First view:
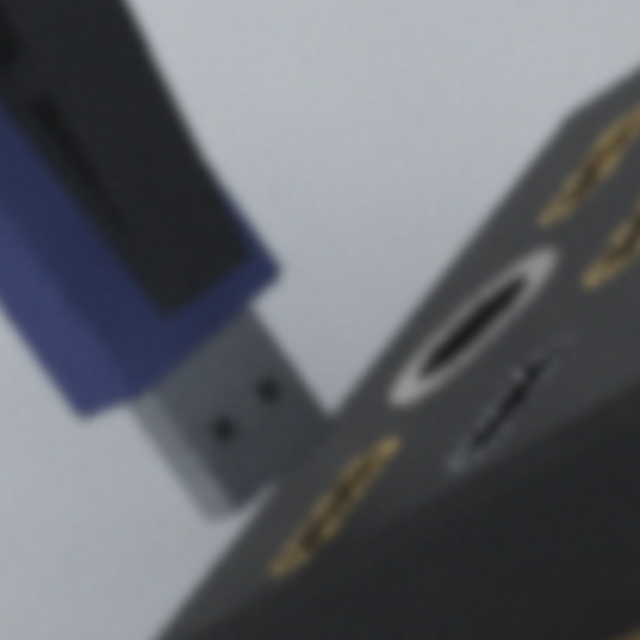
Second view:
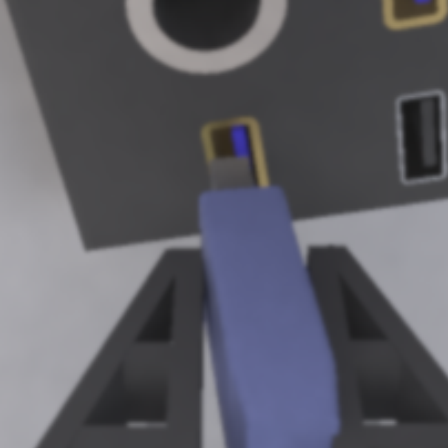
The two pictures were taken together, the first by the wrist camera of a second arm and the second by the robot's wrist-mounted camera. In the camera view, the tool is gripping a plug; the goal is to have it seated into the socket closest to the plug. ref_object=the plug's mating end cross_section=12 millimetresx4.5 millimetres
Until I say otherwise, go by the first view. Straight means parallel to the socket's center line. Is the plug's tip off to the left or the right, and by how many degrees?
The left, 8.7°

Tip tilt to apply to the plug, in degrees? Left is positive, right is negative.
-8.7°

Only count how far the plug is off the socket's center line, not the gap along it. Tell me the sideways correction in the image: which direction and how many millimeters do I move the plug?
Right, 1.6 mm

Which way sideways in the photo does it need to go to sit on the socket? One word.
right
